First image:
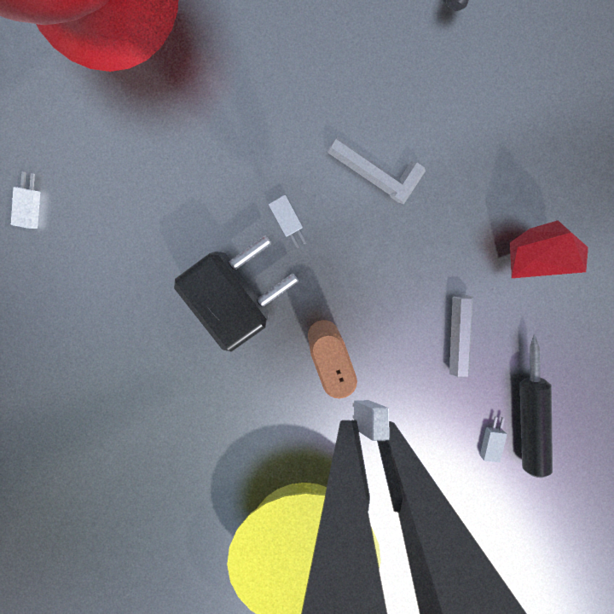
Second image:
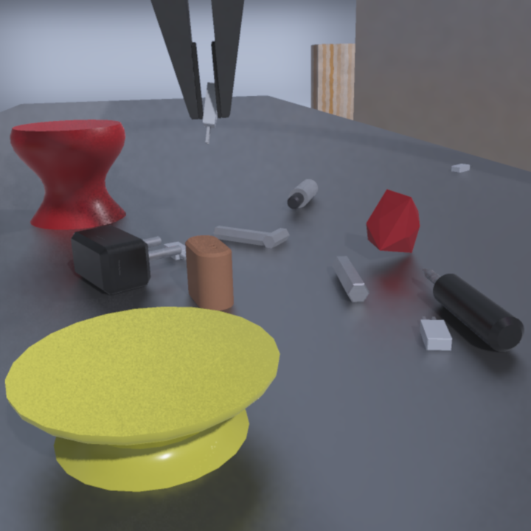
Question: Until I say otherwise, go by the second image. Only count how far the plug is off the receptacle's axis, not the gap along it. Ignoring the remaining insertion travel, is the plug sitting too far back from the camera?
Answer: Yes.
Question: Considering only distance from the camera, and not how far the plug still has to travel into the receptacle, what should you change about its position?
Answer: Move it closer to the camera
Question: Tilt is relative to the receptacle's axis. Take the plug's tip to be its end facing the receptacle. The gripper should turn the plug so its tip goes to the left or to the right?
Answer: So the tip goes to the right.
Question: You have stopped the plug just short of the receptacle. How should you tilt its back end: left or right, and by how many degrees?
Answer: Left, 10°
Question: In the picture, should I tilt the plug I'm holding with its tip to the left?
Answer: No
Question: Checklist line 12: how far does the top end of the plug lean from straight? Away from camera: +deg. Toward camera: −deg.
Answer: 16°
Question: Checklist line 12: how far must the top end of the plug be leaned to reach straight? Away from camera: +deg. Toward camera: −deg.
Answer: -16°
